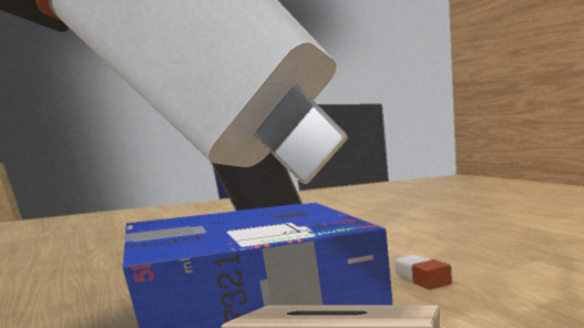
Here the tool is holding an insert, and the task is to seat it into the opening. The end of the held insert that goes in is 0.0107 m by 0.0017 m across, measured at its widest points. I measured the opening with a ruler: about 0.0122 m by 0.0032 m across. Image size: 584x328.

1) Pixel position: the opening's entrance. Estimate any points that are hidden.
[327, 312]

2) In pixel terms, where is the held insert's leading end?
[325, 160]

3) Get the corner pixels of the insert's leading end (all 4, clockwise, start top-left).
[344, 136], [348, 138], [307, 183], [303, 183]

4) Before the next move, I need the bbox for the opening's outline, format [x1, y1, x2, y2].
[288, 311, 365, 314]

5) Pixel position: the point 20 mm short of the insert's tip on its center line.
[232, 66]

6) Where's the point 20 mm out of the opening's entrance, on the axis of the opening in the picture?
[321, 185]

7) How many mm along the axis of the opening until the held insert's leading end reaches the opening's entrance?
24.0 mm

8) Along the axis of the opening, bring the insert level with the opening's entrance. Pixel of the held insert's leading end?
[332, 309]

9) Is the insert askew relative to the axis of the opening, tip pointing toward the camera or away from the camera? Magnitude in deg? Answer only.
18° toward

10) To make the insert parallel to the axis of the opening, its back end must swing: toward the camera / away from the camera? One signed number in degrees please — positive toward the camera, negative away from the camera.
18

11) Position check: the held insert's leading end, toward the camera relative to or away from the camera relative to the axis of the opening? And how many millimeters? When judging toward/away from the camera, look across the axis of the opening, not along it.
2.6 mm away

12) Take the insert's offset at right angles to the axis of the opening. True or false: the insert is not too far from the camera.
False

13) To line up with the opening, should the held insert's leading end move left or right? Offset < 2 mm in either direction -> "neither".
neither

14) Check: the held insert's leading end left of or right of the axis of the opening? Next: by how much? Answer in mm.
0.8 mm right

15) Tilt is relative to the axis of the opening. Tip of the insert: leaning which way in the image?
Right

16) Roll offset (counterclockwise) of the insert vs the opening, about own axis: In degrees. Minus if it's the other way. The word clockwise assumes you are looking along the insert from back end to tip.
-6
